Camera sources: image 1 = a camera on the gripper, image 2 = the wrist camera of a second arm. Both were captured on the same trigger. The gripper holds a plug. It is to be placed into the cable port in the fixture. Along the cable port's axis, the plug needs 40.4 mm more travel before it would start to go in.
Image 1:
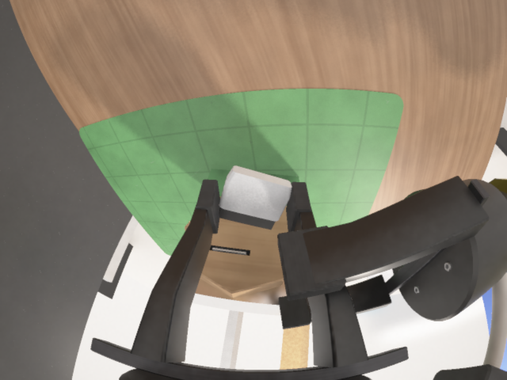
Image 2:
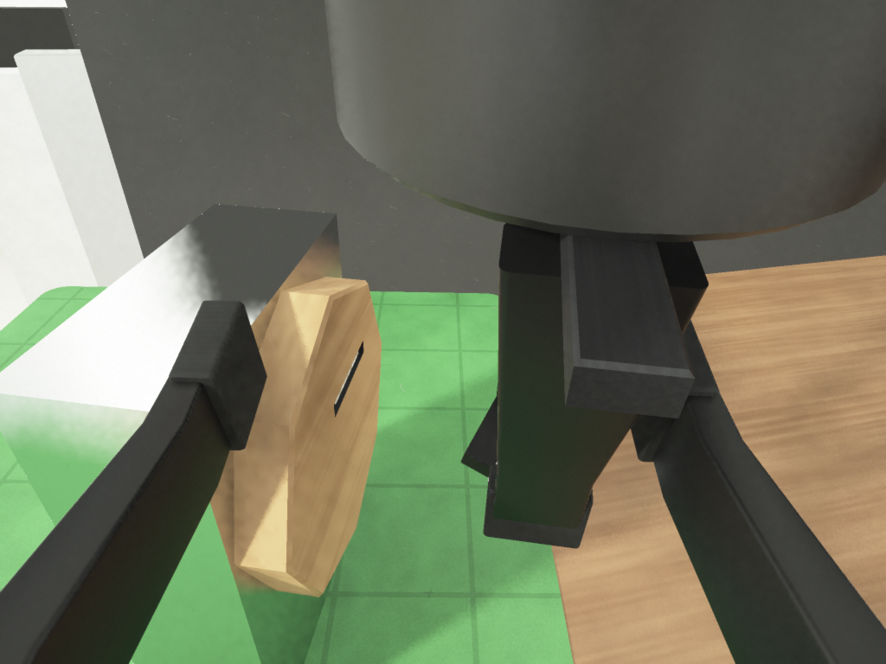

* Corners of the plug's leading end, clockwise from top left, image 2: (507, 376), (502, 386), (459, 462), (464, 452)
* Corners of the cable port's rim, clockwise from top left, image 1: (209, 244), (250, 250), (249, 255), (207, 250)
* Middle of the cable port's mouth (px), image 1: (228, 250)
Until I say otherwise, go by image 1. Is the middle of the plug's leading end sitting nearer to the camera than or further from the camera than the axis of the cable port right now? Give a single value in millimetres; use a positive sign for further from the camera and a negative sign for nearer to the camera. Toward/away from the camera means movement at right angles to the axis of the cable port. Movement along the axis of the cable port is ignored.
-4.7
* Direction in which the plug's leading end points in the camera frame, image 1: [-0.31, 0.81, 0.50]
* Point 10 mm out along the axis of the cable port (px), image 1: (227, 243)
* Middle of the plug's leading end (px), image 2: (485, 417)
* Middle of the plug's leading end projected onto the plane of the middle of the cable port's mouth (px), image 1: (246, 254)
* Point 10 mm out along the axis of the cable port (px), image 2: (383, 380)
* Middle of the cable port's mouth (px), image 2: (350, 376)
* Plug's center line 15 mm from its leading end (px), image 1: (253, 200)
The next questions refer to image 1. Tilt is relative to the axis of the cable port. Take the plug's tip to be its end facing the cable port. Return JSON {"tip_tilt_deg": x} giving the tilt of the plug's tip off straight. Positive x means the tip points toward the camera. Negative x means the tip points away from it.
{"tip_tilt_deg": 11.5}
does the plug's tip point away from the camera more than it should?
no
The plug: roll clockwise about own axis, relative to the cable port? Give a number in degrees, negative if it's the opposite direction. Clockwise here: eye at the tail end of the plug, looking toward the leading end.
-5.5
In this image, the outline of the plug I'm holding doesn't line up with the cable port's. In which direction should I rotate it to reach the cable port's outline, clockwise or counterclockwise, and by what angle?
Clockwise, 5.5°.
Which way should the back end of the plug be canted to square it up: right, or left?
It should be canted left.
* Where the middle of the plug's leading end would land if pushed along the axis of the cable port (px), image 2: (336, 400)
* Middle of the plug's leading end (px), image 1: (245, 221)
